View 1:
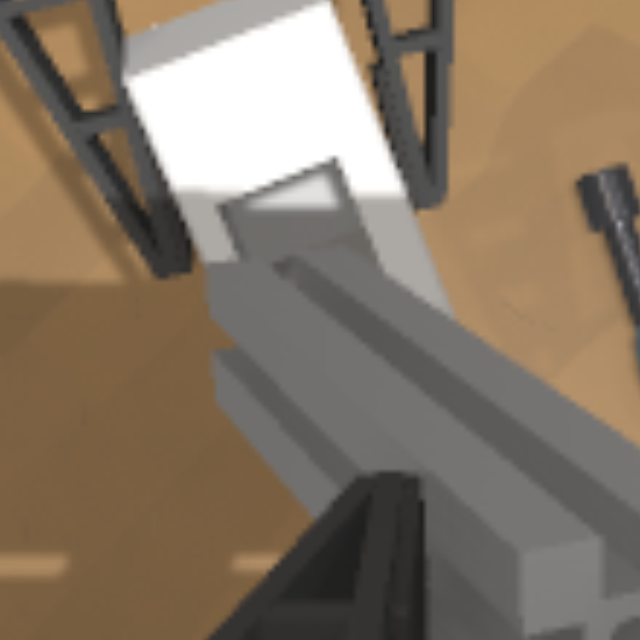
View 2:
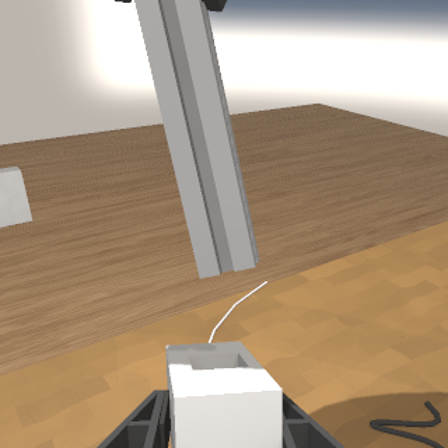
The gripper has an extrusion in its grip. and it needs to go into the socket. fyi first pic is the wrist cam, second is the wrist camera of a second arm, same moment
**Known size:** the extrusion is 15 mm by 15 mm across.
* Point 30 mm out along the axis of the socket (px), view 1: (324, 317)
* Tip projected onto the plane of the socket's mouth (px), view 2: (232, 360)
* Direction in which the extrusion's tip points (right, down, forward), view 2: [0.22, 0.95, 0.20]
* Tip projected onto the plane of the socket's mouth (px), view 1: (264, 253)

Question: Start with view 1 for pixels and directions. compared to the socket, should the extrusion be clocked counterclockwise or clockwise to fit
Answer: counterclockwise

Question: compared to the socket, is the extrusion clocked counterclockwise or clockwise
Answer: clockwise
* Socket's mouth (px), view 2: (216, 361)
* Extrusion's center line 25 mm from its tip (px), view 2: (210, 177)
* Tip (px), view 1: (280, 322)
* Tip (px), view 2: (231, 269)

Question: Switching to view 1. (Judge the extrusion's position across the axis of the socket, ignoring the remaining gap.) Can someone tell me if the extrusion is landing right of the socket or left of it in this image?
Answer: It's landing left of it.

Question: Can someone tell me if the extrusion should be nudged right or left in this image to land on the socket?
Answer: It should be nudged right.
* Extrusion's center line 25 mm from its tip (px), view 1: (348, 385)

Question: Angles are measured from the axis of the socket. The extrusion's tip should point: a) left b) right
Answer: b

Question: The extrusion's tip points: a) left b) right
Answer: a
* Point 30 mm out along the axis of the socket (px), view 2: (214, 255)
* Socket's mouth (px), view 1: (300, 238)
